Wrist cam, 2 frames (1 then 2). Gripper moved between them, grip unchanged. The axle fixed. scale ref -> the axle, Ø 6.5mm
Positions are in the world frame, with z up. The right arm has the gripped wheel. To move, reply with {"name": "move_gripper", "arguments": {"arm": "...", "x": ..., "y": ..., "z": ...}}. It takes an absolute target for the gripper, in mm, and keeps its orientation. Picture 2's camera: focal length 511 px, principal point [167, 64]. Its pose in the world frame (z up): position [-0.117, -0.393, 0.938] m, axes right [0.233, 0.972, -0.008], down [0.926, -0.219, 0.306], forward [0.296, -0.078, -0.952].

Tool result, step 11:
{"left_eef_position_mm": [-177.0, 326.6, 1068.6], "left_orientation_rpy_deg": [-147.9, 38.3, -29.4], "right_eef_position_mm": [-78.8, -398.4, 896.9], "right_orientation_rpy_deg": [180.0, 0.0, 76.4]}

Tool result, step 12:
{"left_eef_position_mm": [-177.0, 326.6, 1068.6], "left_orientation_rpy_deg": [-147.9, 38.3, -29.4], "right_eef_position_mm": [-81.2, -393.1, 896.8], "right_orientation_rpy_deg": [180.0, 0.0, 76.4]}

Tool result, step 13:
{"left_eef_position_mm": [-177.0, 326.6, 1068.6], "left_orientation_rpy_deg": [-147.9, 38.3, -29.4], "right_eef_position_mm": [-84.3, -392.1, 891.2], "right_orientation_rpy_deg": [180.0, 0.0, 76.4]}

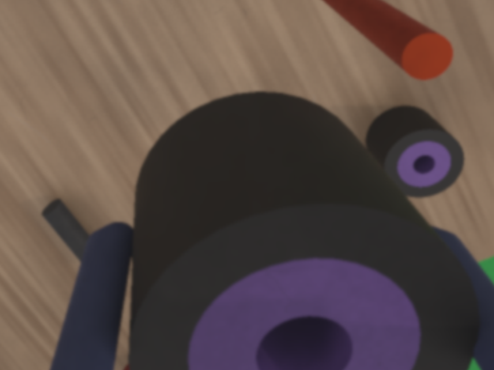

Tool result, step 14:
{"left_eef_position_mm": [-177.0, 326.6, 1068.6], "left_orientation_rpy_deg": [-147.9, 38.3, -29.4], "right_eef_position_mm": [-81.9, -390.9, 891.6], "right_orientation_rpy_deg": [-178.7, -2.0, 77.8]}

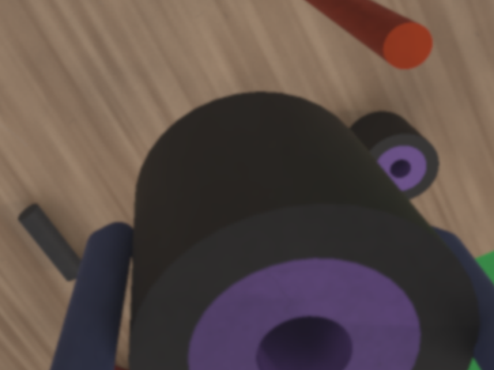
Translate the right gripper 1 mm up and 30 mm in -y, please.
{"name": "move_gripper", "arguments": {"arm": "right", "x": -81.9, "y": -420.9, "z": 892.6}}
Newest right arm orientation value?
[-178.7, -2.0, 77.8]
